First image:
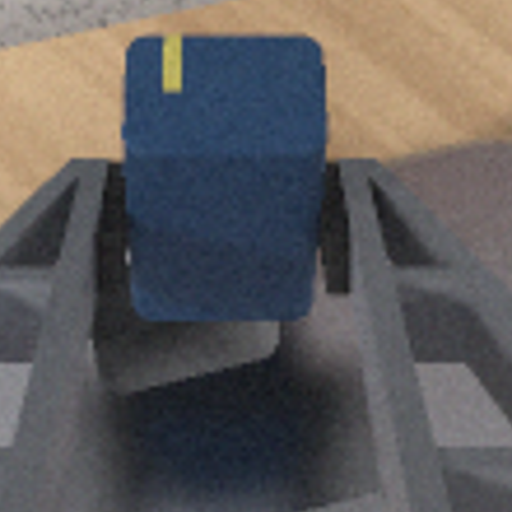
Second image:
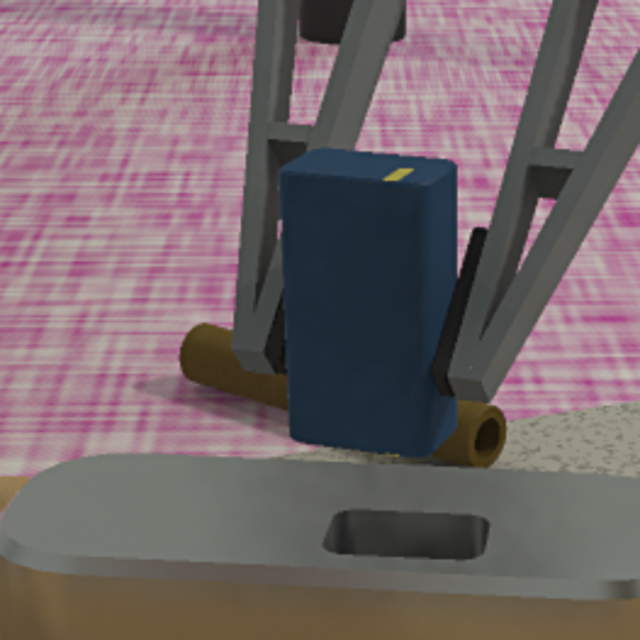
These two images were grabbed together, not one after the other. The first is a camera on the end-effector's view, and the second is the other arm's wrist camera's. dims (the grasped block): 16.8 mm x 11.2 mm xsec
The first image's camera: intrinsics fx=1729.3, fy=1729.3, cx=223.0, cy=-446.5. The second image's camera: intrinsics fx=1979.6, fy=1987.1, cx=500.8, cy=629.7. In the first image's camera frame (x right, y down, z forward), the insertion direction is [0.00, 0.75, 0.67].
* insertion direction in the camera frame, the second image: [-0.02, 0.89, 0.45]
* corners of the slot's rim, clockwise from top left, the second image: x=335, y=508, x=492, y=515, x=482, y=561, x=318, y=553
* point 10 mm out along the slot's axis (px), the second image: x=407, y=450
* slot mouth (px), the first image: x=181, y=312
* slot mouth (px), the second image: x=407, y=534
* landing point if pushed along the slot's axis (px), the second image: x=374, y=527

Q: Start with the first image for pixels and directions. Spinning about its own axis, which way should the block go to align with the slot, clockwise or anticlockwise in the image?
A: It should go anticlockwise.

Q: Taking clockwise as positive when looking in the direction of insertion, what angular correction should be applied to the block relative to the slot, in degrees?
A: -14°
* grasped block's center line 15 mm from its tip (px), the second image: x=371, y=301
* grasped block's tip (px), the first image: x=222, y=263

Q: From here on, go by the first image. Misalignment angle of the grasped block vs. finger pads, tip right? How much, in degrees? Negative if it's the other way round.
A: 0

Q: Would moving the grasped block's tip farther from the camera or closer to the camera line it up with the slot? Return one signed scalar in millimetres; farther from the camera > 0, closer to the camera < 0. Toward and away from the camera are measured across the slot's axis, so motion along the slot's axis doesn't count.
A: 0.5

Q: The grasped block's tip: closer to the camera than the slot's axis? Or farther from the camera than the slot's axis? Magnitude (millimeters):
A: 0.5 mm closer
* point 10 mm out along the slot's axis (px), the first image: x=179, y=264
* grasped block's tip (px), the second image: x=373, y=433

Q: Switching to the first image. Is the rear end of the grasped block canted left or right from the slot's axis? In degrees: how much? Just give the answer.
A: 0 degrees
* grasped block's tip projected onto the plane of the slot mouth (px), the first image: x=222, y=317
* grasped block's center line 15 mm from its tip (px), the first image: x=223, y=181

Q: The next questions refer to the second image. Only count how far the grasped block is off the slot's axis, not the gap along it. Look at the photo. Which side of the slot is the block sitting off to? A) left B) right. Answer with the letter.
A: A

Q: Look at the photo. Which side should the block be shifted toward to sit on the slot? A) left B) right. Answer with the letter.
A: B
